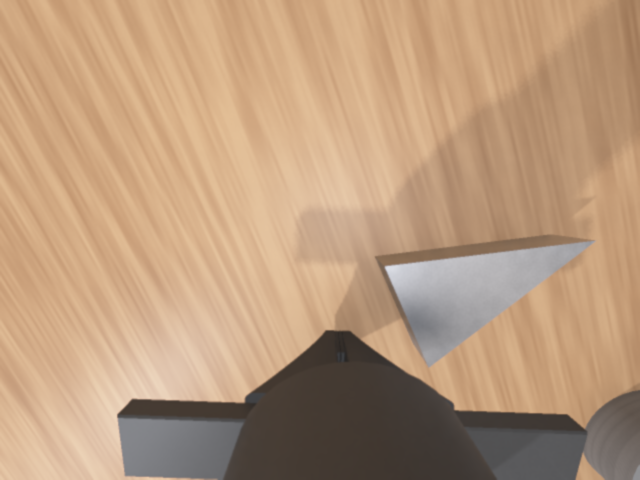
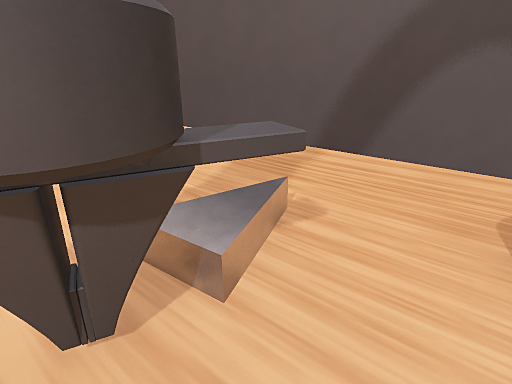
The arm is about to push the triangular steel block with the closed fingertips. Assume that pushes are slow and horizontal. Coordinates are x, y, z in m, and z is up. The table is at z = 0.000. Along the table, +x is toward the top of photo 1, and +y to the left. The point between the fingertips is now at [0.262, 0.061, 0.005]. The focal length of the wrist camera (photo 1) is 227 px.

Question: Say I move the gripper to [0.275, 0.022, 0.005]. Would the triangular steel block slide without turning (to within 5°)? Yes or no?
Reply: No

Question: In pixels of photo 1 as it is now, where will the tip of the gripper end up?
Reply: [419, 317]

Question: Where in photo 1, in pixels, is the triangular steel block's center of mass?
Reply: [455, 286]

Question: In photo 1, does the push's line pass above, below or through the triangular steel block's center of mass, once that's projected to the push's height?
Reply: Below it
